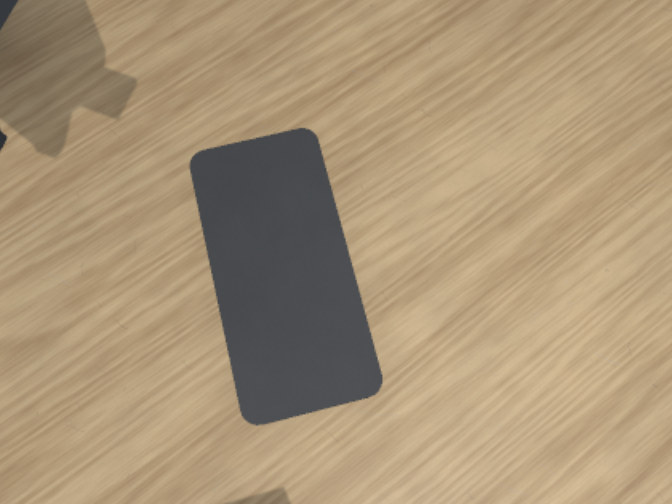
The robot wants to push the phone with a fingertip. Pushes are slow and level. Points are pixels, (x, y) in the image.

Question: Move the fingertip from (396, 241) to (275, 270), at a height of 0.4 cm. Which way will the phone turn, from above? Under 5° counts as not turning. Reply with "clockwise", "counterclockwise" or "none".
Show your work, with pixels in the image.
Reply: In the image, it goes mostly left.
The center of mass is at (282, 269).
The push's line passes through the center of mass.
Pushing left, through the center of mass, slides it with almost no turn.
Answer: none
